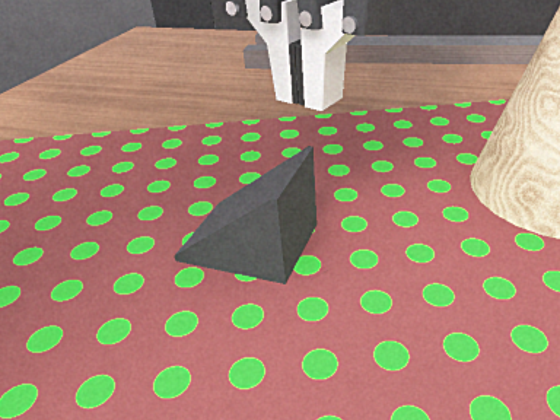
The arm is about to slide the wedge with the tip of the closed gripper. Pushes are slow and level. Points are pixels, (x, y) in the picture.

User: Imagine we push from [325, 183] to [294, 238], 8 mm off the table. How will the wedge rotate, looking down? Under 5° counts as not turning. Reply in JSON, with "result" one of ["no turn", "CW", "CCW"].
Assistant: {"result": "CW"}
